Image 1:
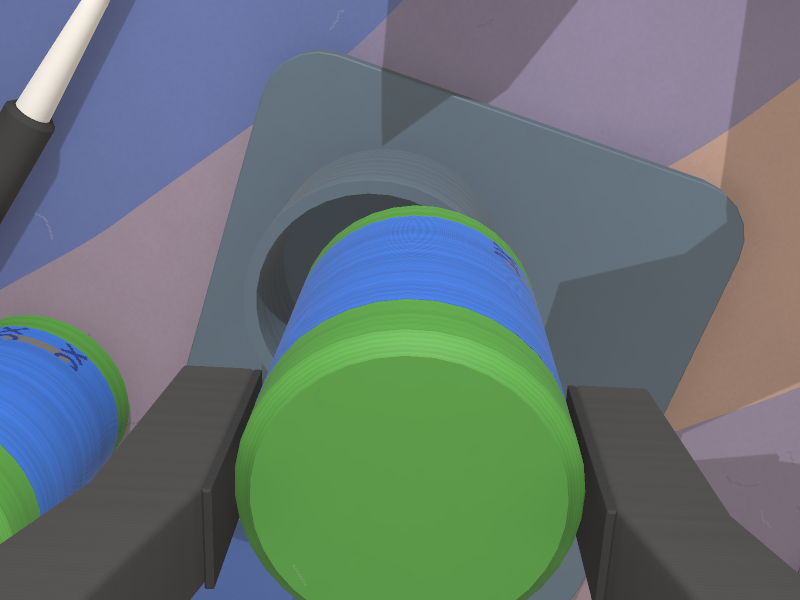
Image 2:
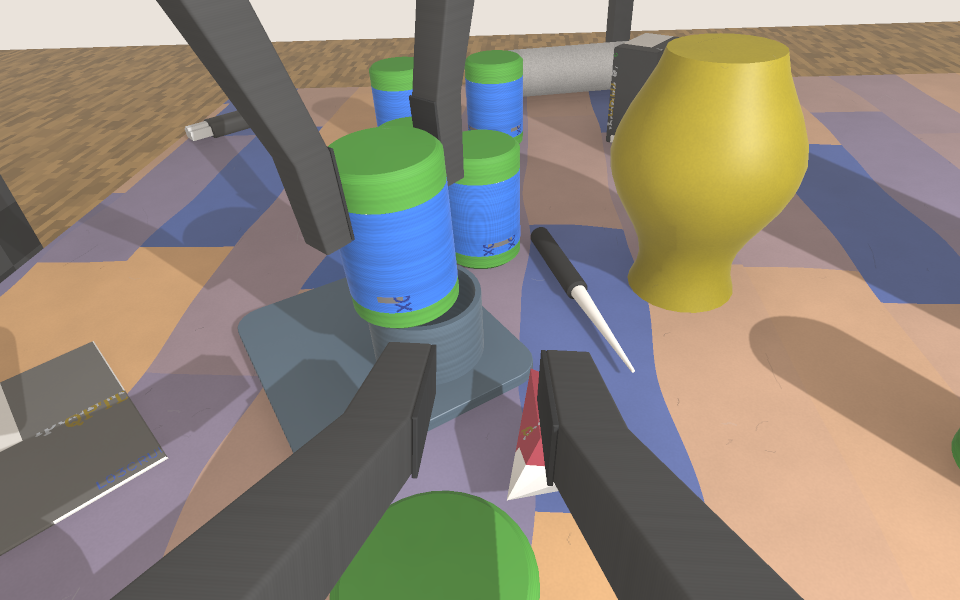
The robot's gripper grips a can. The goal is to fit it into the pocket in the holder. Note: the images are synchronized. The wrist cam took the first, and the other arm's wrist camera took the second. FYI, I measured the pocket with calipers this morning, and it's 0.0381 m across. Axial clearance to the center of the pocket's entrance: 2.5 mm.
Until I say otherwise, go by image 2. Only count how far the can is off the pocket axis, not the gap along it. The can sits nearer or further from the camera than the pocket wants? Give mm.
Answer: Nearer, 5 mm.
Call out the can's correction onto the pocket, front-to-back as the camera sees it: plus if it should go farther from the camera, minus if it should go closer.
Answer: +5 mm
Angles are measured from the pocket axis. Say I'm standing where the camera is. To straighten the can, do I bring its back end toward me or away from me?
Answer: Away
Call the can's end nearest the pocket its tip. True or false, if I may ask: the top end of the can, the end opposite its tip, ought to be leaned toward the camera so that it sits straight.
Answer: False
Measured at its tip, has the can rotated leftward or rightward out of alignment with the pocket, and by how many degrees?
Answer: Rightward, 2°
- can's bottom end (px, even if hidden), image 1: (417, 316)
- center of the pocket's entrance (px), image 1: (372, 309)
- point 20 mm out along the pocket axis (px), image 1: (358, 357)
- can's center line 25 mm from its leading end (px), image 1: (414, 381)
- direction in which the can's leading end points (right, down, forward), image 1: [0.03, -0.33, 0.94]
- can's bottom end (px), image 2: (407, 297)
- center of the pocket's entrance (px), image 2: (422, 292)
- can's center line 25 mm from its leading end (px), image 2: (395, 237)
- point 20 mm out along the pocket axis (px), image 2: (416, 245)
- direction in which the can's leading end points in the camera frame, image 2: [0.07, 0.77, 0.63]
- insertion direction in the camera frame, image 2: [0.04, 0.80, 0.60]
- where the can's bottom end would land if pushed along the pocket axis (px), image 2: (408, 302)
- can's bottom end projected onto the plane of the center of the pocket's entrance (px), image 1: (418, 311)
